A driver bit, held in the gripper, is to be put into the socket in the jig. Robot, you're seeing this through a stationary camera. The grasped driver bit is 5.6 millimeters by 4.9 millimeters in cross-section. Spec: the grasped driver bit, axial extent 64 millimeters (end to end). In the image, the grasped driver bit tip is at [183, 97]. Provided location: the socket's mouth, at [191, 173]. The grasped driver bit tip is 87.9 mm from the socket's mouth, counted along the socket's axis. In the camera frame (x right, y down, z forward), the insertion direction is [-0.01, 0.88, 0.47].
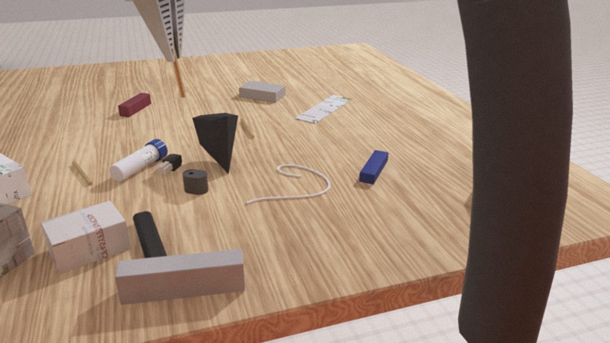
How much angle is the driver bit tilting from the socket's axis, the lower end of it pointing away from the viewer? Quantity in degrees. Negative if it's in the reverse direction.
-4
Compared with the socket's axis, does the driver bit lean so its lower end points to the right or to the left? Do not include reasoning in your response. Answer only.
right
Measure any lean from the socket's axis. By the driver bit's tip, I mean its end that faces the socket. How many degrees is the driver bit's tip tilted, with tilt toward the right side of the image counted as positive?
7°
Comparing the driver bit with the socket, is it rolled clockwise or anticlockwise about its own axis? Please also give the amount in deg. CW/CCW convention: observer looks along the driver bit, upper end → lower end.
Hard to tell from this view: somewhere between 23° clockwise and 59° anticlockwise. I'd look again from closer, or from another side.
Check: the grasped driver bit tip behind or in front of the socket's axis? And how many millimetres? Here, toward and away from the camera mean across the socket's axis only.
Hard to tell from this view: somewhere between 3.0 mm in front and 8.0 mm behind. A closer look or another angle would help.
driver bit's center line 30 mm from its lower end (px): [176, 68]
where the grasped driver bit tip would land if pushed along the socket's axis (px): [191, 172]
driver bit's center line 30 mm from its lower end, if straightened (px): [180, 68]
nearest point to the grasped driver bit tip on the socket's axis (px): [182, 97]
